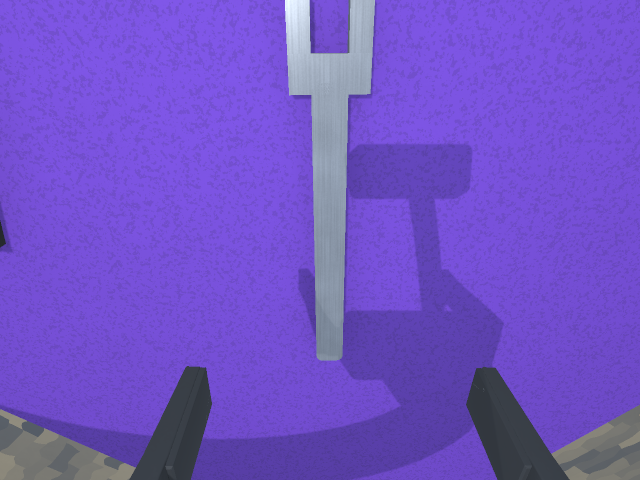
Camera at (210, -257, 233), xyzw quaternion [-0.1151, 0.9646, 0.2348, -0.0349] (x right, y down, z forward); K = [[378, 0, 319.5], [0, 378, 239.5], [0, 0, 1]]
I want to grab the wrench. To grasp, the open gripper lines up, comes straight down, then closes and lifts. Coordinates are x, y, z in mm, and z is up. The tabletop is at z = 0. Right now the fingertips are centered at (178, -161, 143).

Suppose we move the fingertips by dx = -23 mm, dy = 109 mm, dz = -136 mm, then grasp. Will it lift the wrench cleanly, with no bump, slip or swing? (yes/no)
no

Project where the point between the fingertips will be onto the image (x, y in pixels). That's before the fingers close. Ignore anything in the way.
(322, 347)

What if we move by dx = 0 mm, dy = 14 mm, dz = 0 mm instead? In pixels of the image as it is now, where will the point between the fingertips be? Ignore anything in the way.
(330, 413)

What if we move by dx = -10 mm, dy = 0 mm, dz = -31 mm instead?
(360, 329)
